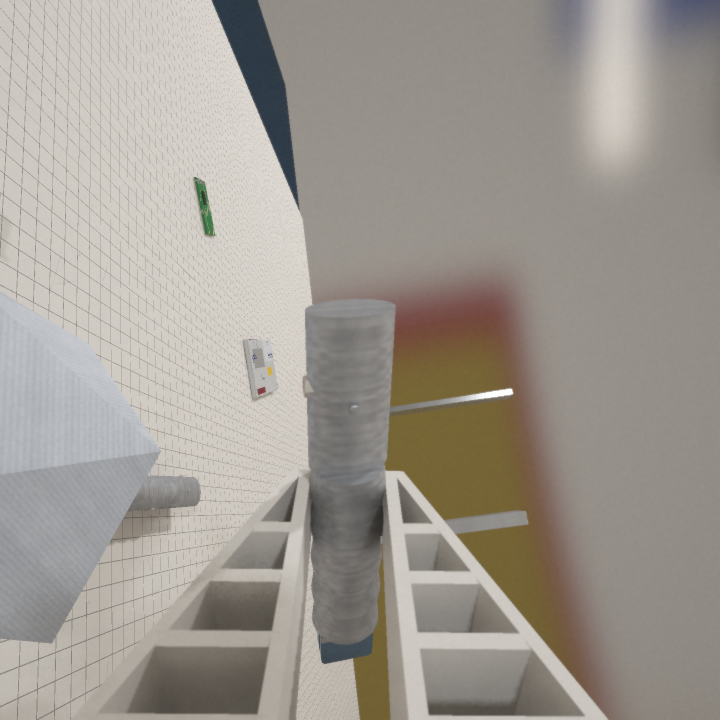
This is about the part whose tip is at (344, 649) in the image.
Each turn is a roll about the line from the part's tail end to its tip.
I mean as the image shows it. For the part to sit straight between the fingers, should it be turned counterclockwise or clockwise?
clockwise
